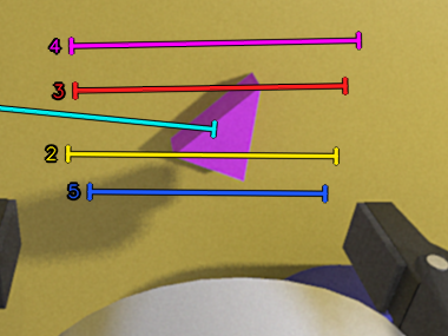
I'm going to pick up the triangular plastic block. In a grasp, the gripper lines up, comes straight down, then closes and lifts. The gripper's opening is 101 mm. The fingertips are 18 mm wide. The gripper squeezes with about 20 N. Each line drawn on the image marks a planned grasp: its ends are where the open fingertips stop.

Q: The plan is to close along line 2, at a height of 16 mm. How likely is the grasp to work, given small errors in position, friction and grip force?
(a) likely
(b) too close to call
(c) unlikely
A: c
